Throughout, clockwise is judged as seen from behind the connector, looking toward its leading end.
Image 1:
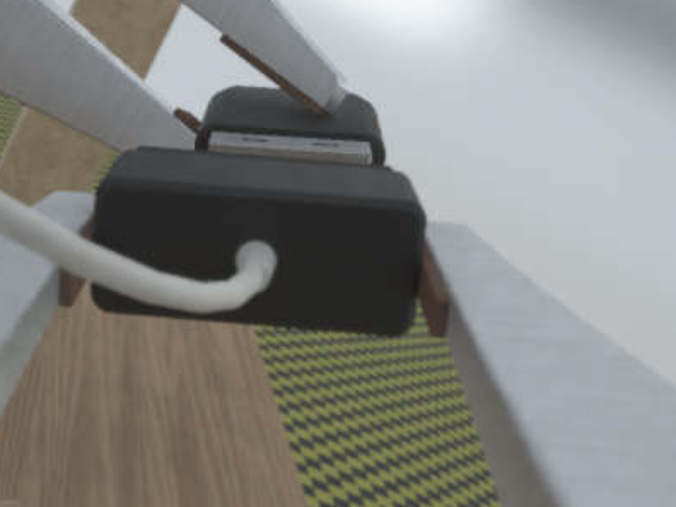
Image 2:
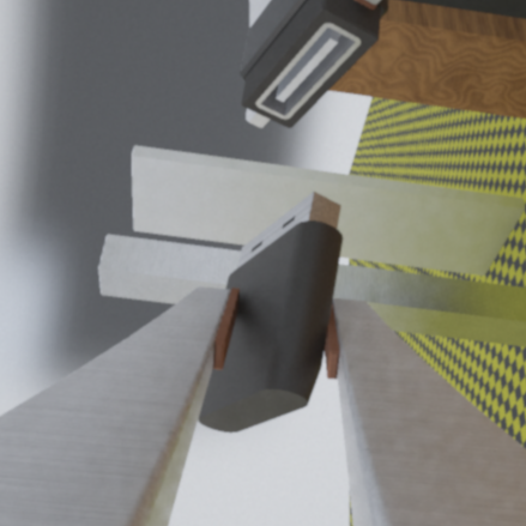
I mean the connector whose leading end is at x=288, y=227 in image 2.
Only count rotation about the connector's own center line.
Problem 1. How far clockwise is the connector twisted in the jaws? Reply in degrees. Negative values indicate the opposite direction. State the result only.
29
